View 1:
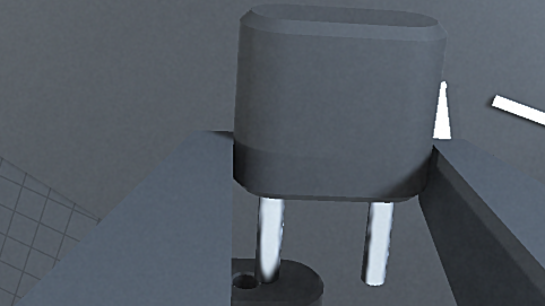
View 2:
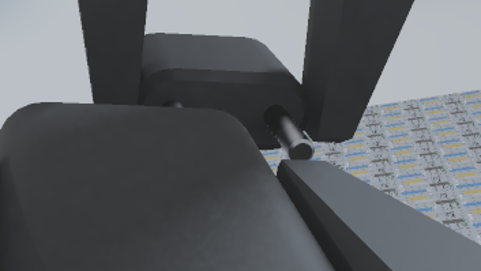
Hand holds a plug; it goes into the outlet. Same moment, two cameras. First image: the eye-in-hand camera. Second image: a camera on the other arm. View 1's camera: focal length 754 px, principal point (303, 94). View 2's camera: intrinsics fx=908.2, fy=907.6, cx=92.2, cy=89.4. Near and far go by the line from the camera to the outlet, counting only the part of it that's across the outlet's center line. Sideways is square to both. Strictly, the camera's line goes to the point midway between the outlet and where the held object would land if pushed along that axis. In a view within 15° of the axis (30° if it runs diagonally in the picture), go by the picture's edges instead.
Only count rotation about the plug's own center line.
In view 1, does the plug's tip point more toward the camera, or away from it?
away
